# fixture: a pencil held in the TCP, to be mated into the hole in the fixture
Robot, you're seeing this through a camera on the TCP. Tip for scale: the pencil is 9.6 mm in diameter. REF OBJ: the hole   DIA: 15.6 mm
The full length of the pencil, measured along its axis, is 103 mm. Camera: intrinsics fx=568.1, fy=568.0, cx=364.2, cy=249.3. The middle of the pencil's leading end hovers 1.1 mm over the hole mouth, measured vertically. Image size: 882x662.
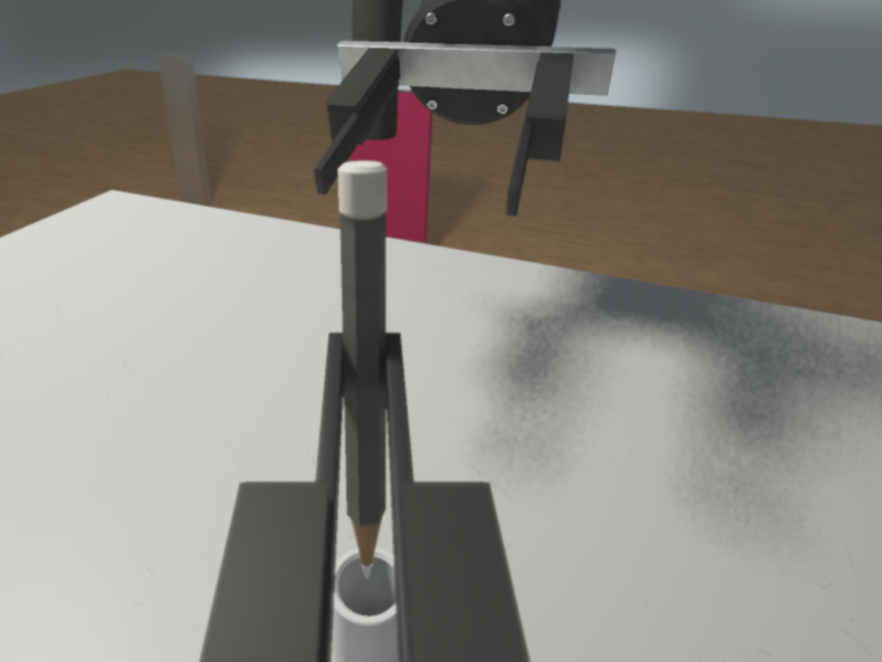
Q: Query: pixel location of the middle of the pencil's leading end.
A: (367, 577)

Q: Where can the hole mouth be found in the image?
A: (369, 582)

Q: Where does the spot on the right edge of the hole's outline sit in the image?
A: (400, 582)

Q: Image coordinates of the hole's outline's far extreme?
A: (369, 553)

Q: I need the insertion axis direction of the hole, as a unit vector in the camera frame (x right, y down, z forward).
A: [0.00, 0.90, 0.44]

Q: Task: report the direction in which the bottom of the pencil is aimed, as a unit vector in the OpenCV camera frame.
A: [0.01, 0.96, 0.29]

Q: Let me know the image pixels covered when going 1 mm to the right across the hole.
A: 4.0

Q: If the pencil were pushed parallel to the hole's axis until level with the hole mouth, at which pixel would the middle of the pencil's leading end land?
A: (367, 580)

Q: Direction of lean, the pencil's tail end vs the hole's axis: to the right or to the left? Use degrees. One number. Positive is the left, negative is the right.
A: 0

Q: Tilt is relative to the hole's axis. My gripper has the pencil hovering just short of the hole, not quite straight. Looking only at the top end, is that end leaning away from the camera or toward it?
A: Away from the camera.

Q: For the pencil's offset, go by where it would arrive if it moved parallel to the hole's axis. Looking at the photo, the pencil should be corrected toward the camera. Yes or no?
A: Yes
